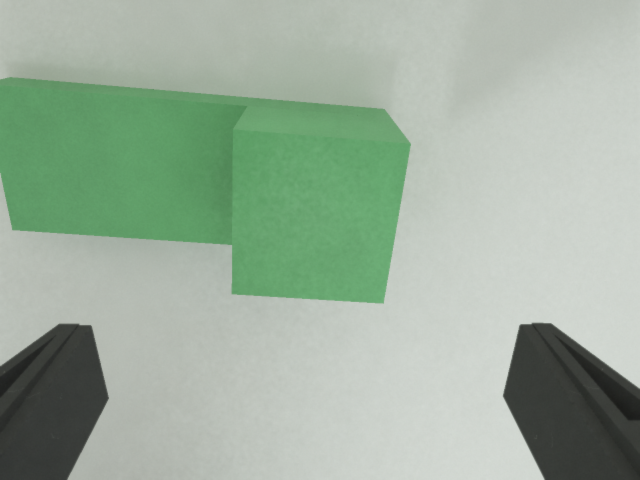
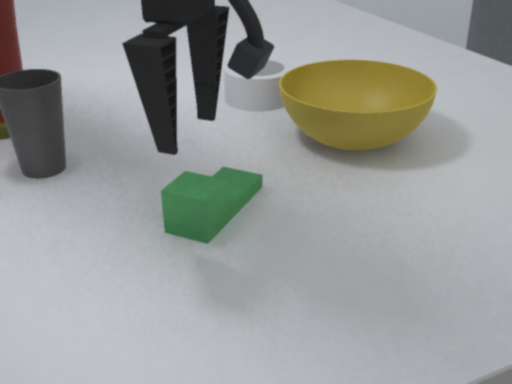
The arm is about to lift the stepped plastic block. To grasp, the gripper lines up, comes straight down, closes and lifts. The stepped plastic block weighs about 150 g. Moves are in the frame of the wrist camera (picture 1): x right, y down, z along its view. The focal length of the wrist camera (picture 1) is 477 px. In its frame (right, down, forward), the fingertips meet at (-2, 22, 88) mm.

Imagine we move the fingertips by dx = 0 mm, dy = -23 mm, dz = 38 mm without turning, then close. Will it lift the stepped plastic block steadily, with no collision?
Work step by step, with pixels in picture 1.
Open fingertips: (169, 235) and (454, 236)
Their height above the table: 56 mm
Way in: clear.
Between the pads: nothing. They close 8 mm short of it.
Answer: No

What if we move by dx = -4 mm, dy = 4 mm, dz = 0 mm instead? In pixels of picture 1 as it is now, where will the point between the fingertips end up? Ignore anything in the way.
(284, 382)

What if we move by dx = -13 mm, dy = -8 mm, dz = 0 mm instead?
(238, 318)

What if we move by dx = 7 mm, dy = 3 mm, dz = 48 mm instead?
(335, 329)

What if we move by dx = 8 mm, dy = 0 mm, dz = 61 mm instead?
(339, 311)

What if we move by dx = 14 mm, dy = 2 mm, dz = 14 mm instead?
(376, 354)

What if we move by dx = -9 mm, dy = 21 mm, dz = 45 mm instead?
(278, 394)
